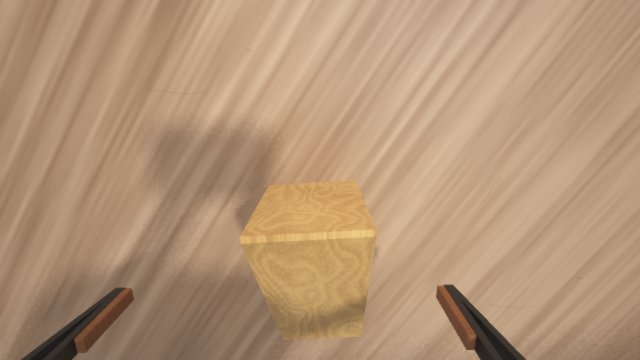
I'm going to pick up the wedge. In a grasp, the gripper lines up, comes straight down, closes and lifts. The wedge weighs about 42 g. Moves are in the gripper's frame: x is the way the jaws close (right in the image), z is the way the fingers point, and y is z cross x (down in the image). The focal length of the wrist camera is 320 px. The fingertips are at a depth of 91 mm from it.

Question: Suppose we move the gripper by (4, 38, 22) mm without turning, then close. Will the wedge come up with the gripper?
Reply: No

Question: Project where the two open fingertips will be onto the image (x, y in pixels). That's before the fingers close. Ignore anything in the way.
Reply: (193, 344) and (417, 342)

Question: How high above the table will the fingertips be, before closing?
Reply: 24 mm

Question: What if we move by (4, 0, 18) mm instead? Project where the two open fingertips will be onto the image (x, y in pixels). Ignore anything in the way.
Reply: (176, 262) and (430, 260)

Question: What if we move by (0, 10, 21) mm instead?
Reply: (171, 282) and (412, 280)

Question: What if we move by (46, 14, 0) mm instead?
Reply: (298, 334) and (588, 332)

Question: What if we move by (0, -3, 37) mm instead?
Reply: (185, 229) and (403, 228)
